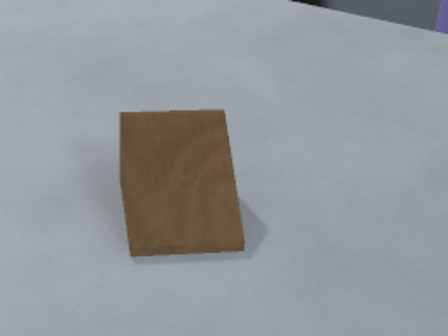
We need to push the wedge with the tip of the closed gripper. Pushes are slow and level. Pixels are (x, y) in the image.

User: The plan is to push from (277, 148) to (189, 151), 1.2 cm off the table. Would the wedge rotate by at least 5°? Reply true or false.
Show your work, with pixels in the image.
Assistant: In the image, it goes mostly left.
The center of mass is at (176, 180). Projected to the push's height, it's at (177, 167).
The push's line passes above the center of mass.
Pushing left, above the center of mass, turns it counterclockwise.
Answer: true
